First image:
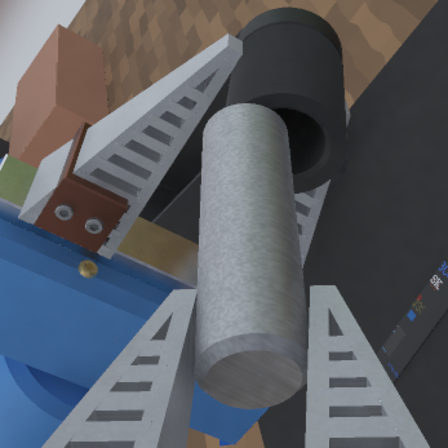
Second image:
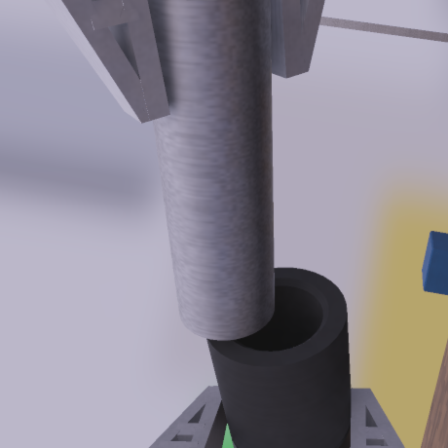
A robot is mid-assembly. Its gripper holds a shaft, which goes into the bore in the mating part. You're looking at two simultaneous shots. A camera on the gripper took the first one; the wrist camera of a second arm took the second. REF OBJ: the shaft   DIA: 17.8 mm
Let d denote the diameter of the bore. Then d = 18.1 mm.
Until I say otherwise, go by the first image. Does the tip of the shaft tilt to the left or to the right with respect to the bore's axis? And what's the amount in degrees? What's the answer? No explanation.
left, 6°

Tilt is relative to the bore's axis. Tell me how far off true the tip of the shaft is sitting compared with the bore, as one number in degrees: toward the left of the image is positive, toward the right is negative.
6°

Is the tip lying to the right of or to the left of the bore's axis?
left

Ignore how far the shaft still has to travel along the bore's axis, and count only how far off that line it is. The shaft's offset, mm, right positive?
-8 mm

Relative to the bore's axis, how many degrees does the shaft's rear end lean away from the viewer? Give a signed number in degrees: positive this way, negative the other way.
+1

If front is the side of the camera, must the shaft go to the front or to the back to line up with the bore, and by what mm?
To the back, 3 mm.

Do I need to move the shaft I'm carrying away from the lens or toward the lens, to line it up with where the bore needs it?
I need to move it away from the lens.
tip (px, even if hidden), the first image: [245, 132]
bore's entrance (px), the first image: [283, 146]
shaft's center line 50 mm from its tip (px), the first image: [252, 326]
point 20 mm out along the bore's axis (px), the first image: [280, 209]
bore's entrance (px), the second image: [275, 312]
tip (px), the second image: [228, 313]
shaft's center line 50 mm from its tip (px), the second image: [208, 46]
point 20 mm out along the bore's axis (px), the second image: [262, 225]
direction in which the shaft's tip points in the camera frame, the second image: [-0.03, 0.82, 0.57]
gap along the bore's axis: 1 mm
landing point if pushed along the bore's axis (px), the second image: [228, 316]
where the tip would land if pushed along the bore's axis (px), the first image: [245, 130]

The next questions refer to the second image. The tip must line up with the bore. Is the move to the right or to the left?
right

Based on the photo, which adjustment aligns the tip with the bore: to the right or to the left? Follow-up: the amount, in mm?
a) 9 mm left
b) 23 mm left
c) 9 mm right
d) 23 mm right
c
